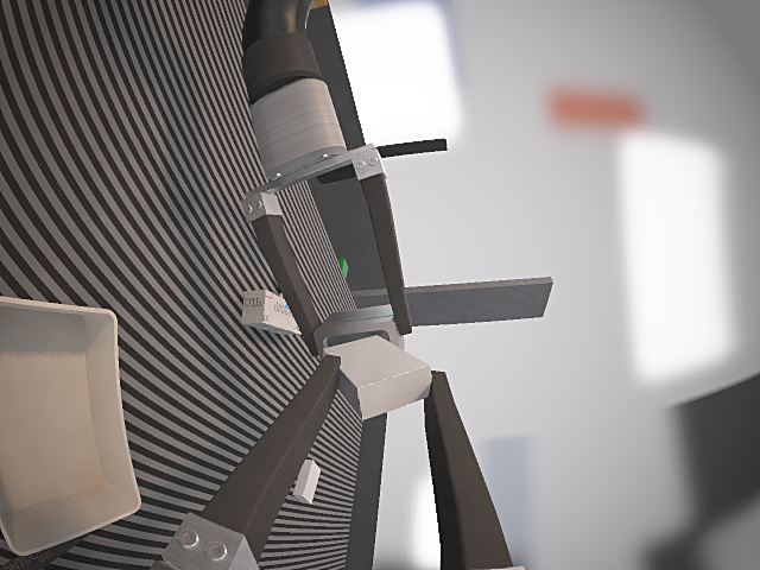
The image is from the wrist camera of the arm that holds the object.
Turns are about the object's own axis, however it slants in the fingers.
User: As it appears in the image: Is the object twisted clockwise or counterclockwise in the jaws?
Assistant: Counterclockwise

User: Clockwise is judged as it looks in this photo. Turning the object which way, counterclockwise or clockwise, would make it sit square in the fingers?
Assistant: Clockwise
